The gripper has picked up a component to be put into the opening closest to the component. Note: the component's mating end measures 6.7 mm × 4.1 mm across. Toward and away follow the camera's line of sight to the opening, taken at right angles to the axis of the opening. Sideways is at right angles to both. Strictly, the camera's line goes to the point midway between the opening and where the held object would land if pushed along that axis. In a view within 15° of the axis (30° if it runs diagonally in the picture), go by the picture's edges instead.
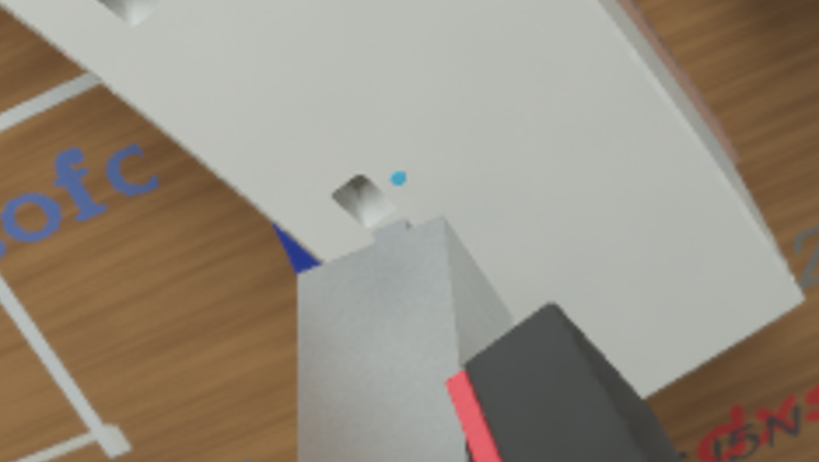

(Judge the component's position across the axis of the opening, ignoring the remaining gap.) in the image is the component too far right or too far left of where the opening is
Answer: too far right
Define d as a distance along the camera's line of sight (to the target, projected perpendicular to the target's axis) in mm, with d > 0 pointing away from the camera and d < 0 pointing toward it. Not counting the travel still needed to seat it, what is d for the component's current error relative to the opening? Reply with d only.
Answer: -8
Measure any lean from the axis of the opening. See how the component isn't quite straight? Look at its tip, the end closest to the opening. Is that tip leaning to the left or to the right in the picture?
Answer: Right
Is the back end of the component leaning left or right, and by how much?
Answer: Left, 8.0°
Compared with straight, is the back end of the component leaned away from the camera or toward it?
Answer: Away from the camera
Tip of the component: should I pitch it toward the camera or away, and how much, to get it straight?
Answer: Away, 1.9°
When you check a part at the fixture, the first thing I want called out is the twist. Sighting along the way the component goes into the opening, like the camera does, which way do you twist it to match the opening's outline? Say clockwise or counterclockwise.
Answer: counterclockwise
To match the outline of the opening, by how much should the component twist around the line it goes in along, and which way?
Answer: Anticlockwise, 7.9°.
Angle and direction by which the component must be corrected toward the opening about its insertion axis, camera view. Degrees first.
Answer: 7.9° counterclockwise
